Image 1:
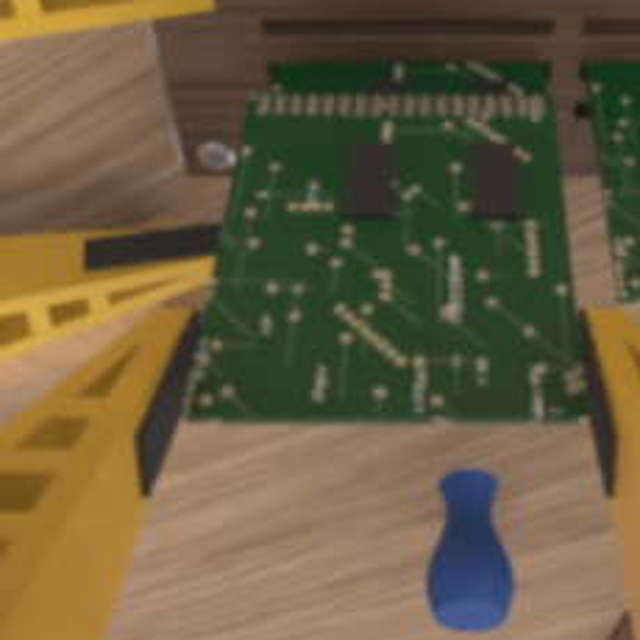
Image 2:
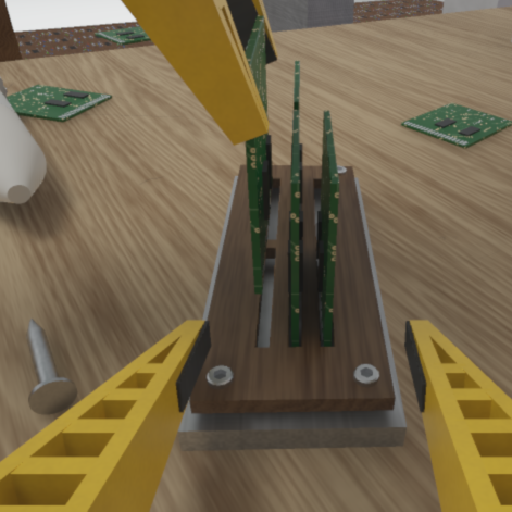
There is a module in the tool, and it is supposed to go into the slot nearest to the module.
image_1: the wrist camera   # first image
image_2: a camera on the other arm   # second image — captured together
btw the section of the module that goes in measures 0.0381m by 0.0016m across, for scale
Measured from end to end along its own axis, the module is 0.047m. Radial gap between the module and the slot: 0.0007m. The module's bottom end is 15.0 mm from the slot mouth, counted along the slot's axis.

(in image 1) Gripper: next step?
It's lined up and straight, so push it straight in.
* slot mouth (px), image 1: (408, 29)
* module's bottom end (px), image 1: (401, 99)
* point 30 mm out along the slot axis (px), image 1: (401, 184)
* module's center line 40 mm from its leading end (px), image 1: (388, 359)
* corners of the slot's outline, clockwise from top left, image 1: (261, 20), (554, 19), (552, 38), (263, 38)
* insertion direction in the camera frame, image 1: [0.00, -0.69, 0.72]
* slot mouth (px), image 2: (266, 291)
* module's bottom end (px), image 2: (263, 243)
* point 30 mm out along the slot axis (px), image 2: (262, 186)
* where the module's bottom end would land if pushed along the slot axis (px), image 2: (265, 292)
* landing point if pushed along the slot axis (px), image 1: (404, 27)
